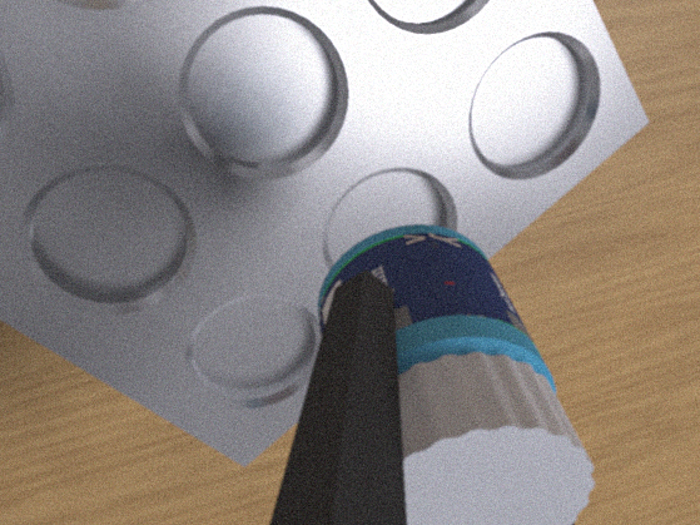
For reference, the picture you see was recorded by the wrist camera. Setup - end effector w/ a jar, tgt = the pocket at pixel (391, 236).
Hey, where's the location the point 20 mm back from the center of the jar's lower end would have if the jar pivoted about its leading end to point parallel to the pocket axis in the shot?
(452, 362)
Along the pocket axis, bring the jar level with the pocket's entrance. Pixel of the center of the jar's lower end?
(324, 180)
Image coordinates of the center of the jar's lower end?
(404, 295)
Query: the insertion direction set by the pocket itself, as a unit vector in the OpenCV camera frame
[-0.31, -0.49, 0.81]
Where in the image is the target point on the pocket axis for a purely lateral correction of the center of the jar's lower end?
(488, 357)
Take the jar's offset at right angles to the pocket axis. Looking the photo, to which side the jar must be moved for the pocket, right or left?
Right
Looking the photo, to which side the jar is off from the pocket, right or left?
Left
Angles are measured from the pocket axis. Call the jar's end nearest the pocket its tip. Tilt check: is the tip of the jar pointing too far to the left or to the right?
right
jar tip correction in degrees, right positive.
-8.9
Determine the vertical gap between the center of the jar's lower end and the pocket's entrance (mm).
56
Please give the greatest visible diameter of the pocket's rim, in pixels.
129
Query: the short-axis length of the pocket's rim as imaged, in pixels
107
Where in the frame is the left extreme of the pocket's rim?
(329, 245)
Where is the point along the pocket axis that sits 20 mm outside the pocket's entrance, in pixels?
(419, 271)
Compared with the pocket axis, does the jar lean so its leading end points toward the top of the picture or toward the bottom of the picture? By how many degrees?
5.2° up
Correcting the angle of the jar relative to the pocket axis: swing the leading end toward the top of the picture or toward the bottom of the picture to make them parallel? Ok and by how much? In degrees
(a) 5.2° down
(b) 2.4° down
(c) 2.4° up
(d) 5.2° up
a
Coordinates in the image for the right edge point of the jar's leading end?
(479, 289)
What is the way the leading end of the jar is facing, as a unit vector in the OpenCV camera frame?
[-0.15, -0.59, 0.79]
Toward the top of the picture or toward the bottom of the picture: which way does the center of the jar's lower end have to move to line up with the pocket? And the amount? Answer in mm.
18 mm down
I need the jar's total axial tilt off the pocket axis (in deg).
10.3
